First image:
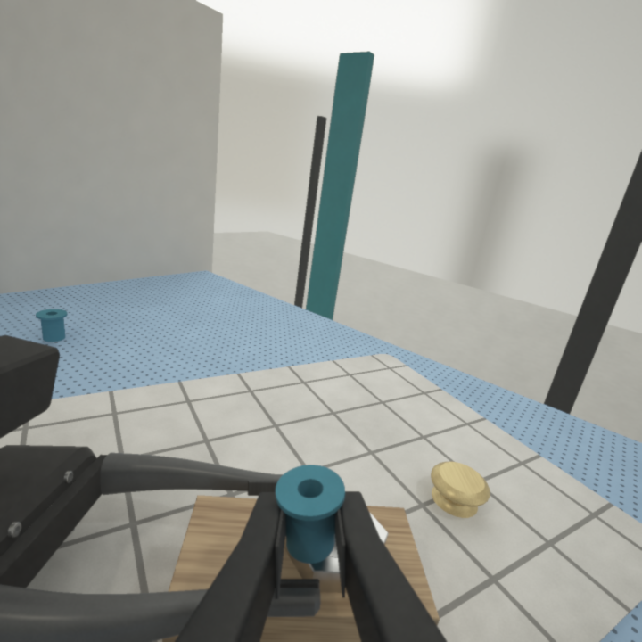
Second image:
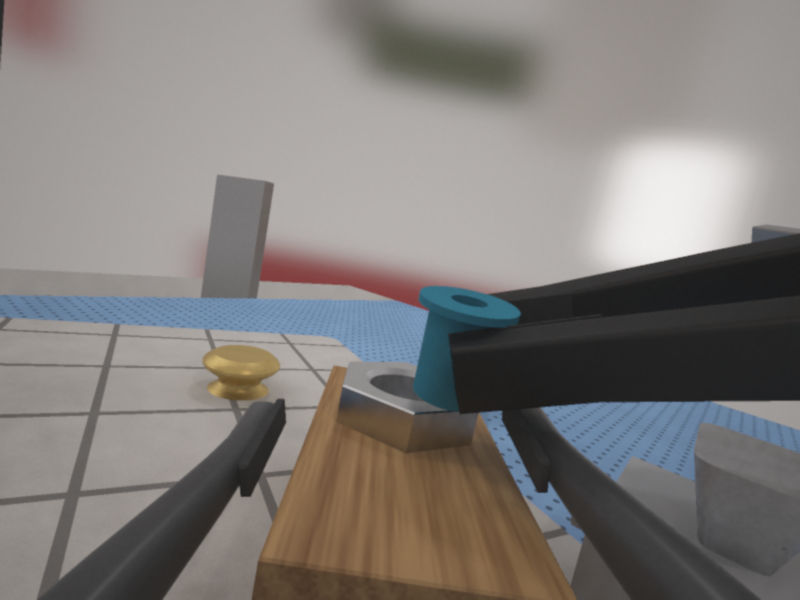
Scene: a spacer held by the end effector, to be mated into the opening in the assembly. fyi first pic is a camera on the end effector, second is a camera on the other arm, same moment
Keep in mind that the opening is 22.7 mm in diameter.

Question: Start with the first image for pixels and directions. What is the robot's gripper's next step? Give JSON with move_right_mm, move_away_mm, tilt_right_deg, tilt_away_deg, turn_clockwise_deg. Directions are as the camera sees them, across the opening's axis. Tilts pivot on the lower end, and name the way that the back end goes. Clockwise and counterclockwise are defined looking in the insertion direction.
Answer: {"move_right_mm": 9.8, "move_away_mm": 11.4, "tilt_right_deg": 7, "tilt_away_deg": 1, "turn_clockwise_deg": 0}
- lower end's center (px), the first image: [310, 541]
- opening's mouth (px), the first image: [337, 529]
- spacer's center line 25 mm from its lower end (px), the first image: [310, 489]
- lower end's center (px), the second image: [447, 392]
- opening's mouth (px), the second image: [409, 383]
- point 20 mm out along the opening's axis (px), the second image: [423, 316]
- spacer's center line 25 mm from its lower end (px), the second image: [468, 303]
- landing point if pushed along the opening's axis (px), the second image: [444, 404]
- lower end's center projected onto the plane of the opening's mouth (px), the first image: [309, 547]
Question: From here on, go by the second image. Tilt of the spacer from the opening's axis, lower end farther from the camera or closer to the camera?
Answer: farther
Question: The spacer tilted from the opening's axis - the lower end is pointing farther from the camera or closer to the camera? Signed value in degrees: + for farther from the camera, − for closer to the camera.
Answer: 7
